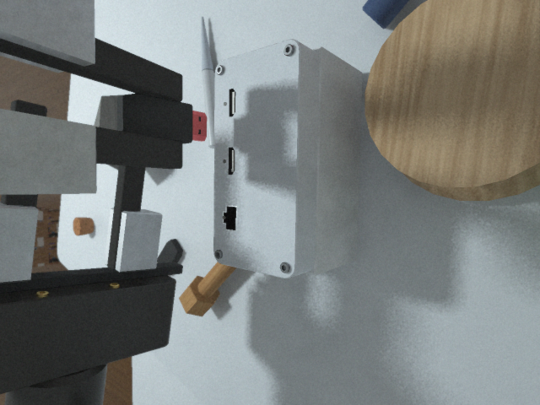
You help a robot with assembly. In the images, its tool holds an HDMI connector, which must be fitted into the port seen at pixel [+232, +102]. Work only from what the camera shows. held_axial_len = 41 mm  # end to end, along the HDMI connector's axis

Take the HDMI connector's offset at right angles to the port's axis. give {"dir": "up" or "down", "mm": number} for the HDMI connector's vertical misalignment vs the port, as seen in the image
{"dir": "down", "mm": 15}
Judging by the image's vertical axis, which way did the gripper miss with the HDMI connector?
Down
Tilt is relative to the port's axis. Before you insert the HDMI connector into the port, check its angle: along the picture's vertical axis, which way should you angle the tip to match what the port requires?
Down
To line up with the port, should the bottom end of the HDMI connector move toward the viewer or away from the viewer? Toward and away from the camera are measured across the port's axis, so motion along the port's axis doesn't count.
Toward
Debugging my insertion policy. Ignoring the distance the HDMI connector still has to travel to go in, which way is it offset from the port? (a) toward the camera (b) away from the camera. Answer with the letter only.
b
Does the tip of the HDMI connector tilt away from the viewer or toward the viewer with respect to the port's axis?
Toward
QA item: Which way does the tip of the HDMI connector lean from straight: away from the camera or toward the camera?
The tip leans 7.0° toward the camera.
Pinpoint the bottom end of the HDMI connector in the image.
(204, 127)
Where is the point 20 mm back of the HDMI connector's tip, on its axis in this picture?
(167, 121)
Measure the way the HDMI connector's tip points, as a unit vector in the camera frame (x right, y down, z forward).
[0.72, -0.02, 0.69]
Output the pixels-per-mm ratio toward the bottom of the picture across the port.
2.0
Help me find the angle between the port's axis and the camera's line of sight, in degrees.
46.9
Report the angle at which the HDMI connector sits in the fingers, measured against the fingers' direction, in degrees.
17.9
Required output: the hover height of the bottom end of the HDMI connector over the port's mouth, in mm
13
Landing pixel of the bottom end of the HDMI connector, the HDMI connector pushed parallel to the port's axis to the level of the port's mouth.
(223, 130)
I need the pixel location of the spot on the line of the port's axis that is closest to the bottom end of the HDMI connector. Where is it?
(213, 97)
